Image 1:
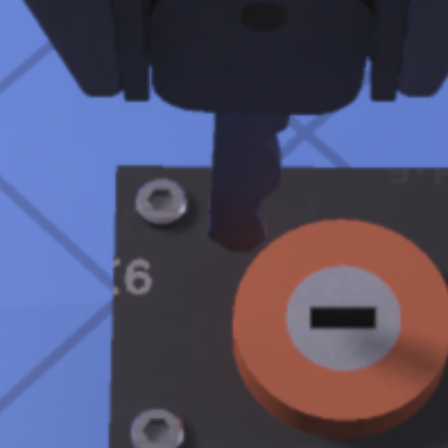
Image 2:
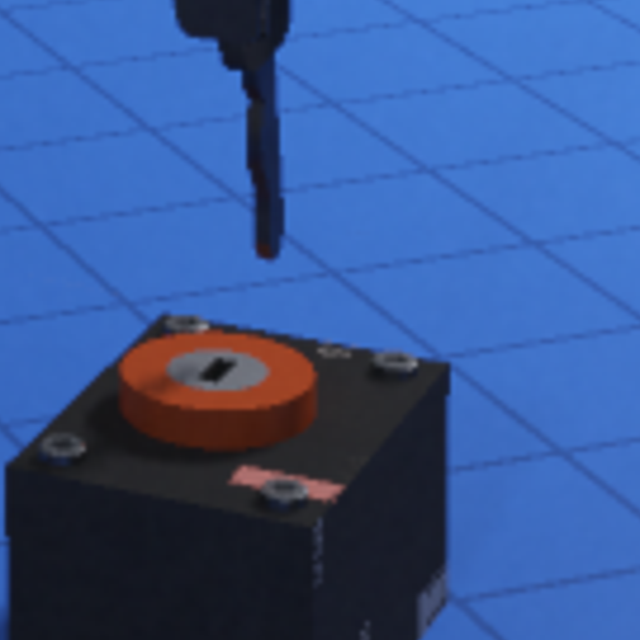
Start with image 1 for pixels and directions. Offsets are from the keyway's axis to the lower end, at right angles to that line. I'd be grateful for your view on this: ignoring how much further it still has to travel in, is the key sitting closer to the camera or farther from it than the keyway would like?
farther
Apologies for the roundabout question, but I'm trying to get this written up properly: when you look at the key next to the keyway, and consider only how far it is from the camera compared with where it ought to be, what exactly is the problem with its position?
It's too far from the camera
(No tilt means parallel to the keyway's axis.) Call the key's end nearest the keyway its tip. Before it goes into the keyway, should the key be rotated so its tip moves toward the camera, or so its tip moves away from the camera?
It should be rotated so its tip moves toward the camera.
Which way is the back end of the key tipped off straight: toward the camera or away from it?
The back end is tipped toward the camera.
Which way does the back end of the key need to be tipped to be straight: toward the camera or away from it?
The back end needs to be tipped away from the camera.
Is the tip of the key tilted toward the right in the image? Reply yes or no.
no
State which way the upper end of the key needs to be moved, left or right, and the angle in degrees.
Left, 3 degrees
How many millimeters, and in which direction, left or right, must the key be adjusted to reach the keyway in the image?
11.7 mm, right
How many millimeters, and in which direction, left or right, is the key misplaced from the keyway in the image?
11.7 mm, left
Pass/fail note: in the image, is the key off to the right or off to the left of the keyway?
Off to the left
